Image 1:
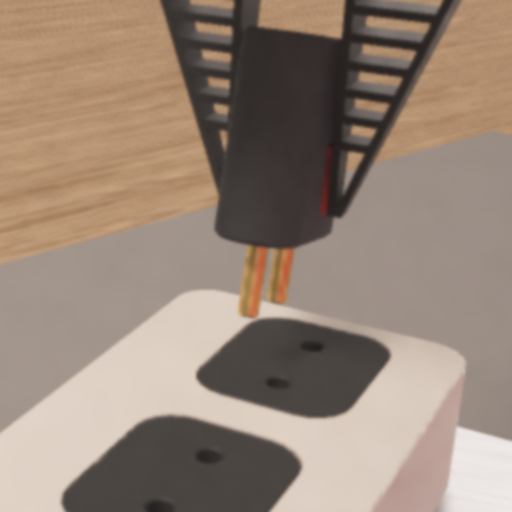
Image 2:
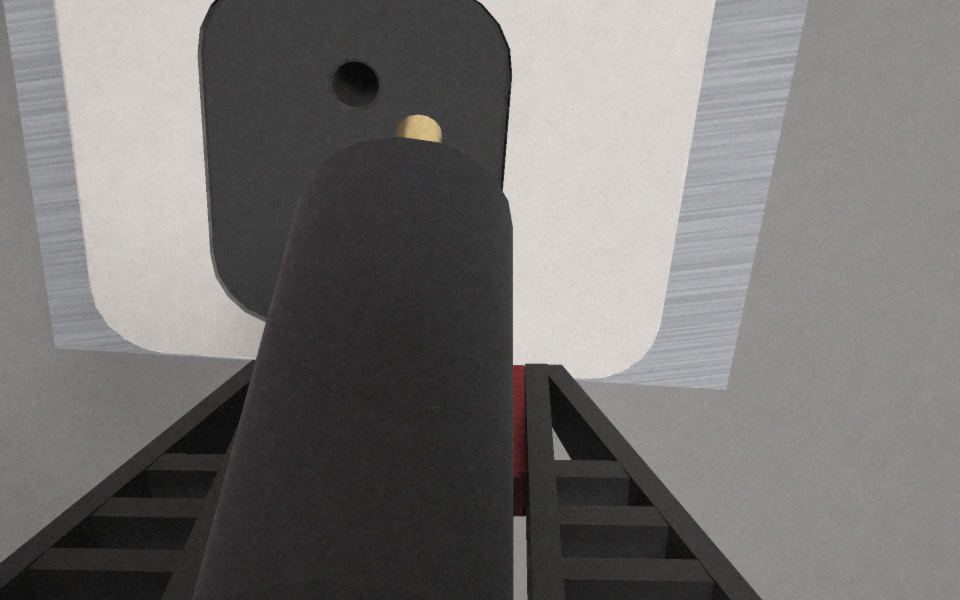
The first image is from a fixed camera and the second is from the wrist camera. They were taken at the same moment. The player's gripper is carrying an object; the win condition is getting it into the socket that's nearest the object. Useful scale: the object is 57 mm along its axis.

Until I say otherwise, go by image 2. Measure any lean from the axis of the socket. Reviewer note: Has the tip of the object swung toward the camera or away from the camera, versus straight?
The tip has swung 13.1° toward the camera.
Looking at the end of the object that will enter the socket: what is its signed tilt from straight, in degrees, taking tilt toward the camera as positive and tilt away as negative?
13.1°
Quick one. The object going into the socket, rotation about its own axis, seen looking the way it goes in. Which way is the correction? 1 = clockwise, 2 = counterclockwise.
1
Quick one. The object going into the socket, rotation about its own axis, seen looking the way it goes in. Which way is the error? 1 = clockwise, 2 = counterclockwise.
2
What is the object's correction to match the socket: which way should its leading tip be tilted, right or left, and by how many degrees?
Right, 2.9 degrees
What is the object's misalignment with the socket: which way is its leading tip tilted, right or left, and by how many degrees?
Left, 2.9 degrees
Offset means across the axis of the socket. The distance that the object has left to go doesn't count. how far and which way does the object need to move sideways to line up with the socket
8.1 mm left
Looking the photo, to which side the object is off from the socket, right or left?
Right
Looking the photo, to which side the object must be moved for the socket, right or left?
Left
